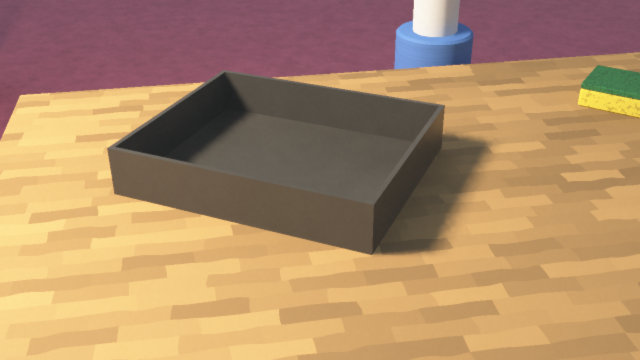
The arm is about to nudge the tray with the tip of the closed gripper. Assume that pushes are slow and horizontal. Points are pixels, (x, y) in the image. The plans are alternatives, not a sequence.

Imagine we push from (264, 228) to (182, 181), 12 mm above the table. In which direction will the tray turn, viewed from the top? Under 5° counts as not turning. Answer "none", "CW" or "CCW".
CW

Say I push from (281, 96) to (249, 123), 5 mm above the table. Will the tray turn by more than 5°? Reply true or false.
true

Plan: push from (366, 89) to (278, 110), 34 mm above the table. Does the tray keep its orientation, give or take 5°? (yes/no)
no
